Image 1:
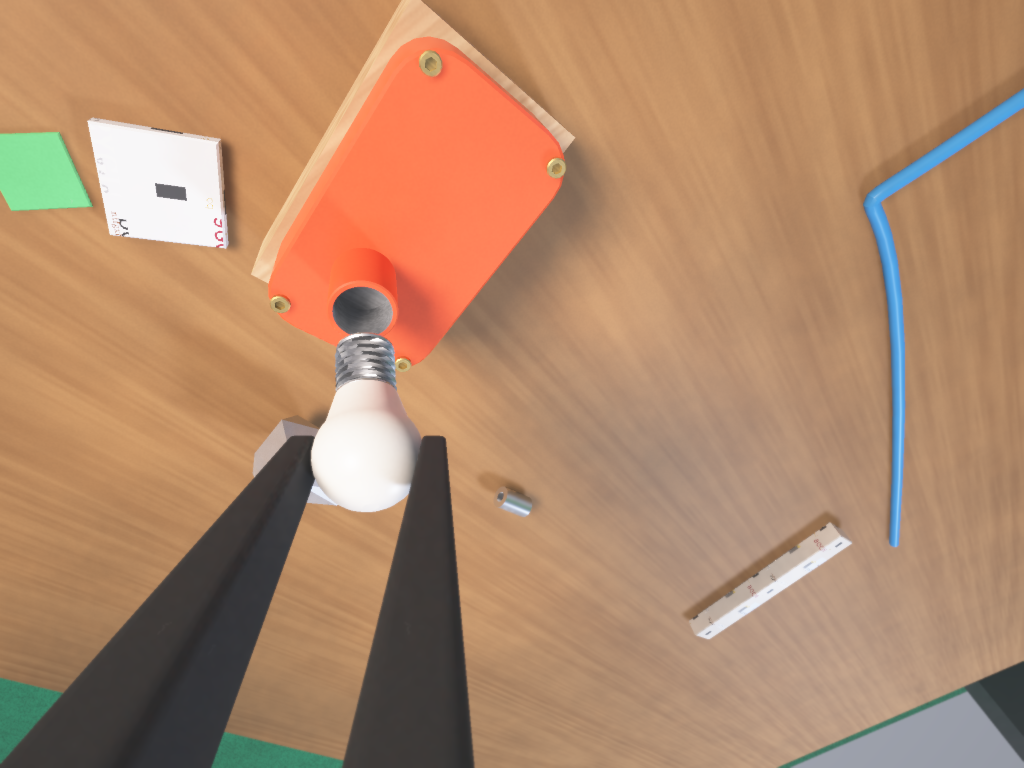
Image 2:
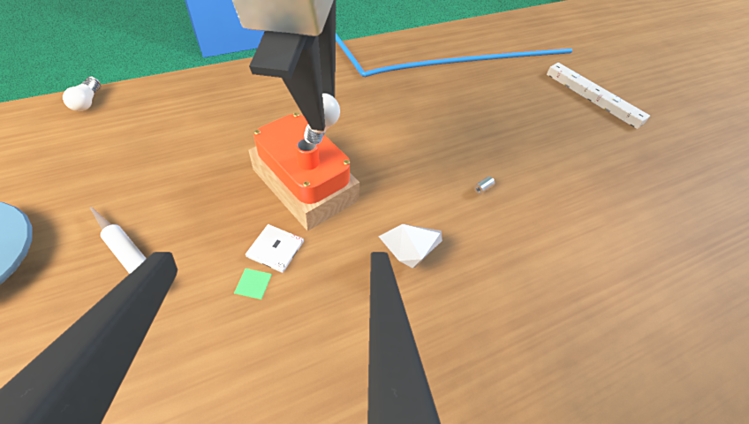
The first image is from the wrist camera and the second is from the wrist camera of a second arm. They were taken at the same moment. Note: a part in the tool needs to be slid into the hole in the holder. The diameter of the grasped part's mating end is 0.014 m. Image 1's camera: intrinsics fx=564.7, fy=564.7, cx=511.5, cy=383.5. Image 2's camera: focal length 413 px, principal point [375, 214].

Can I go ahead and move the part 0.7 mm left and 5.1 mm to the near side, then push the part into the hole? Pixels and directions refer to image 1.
No. Swing the part's back end 2° left and 18° to the near side, pivoting on its leading end. Then make that move, and push it straight in.
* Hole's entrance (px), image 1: [362, 312]
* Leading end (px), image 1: [365, 348]
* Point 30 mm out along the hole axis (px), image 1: [361, 386]
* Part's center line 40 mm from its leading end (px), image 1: [370, 504]
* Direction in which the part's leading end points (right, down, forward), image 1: [-0.17, -0.82, 0.54]
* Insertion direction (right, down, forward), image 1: [-0.19, -0.60, 0.77]
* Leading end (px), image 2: [312, 137]
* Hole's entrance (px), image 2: [306, 144]
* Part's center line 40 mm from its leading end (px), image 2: [327, 99]
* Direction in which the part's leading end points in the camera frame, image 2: [-0.37, 0.51, 0.78]
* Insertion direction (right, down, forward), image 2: [-0.07, 0.61, 0.79]
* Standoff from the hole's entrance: 8.3 mm
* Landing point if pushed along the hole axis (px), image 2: [313, 146]
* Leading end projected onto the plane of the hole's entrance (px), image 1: [365, 330]
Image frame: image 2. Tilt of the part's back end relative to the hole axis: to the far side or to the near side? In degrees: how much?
Near side, 7°
